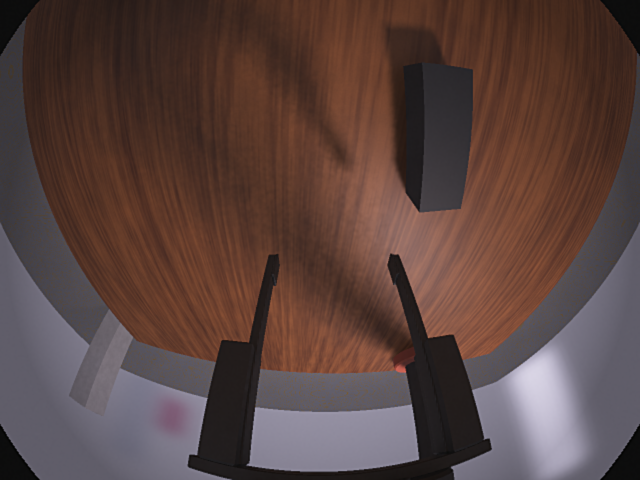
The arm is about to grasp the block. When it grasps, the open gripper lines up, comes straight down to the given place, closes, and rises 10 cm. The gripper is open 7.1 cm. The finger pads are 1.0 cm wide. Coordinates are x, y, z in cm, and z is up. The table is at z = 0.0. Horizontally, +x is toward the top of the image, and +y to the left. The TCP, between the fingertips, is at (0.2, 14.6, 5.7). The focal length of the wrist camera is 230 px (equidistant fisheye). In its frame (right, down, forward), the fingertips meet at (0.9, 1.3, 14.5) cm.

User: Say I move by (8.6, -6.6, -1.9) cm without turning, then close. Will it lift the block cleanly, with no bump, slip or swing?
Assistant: No.
